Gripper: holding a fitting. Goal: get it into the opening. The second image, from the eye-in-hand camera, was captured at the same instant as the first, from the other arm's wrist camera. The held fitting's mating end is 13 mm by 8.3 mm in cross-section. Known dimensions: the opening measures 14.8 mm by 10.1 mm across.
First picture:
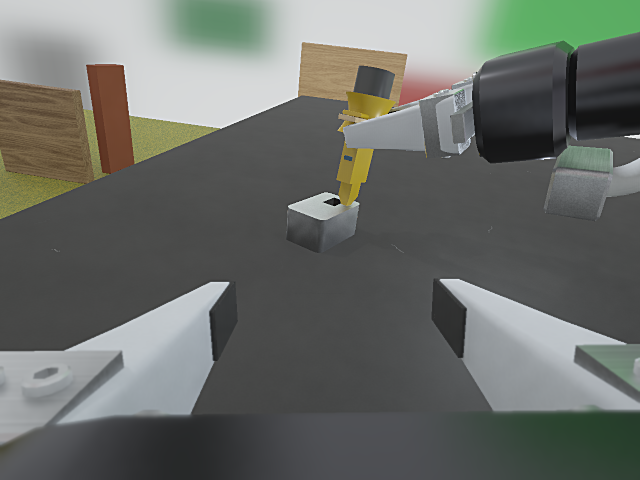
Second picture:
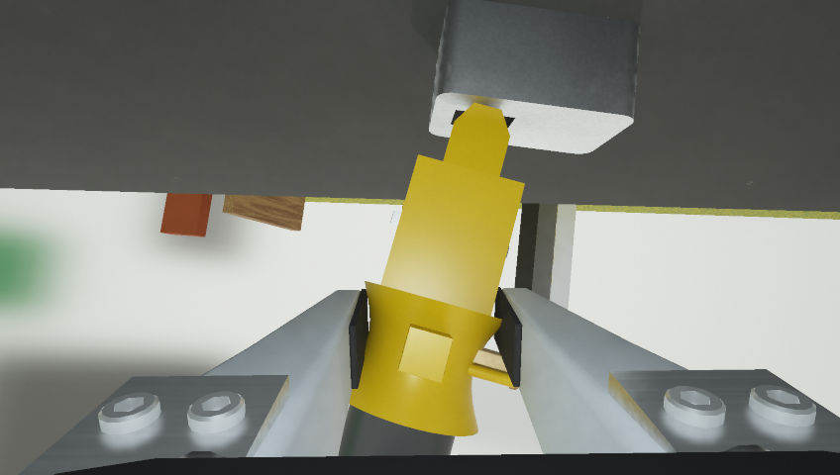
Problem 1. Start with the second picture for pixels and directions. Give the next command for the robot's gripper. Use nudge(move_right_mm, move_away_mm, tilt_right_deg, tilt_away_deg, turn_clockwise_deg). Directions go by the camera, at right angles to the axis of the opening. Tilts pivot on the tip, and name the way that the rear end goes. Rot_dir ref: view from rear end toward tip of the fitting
nudge(-0.9, 9.3, 9, 2, 3)
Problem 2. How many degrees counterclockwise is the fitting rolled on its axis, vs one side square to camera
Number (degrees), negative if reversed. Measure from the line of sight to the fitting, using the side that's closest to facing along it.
-2
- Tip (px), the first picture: (346, 204)
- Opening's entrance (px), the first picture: (334, 201)
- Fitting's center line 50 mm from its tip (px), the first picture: (363, 129)
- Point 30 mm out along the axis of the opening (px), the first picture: (339, 159)
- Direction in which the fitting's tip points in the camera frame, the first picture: [-0.20, 0.93, 0.32]
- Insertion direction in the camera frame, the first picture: [-0.10, 0.89, 0.44]
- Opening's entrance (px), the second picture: (481, 121)
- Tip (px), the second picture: (486, 109)
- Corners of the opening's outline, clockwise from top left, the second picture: (455, 109), (515, 117), (505, 131), (450, 124)
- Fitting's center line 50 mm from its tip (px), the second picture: (430, 316)
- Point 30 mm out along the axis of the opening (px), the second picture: (469, 237)
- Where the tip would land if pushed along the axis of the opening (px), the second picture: (486, 106)
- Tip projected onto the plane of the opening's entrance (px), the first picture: (345, 205)
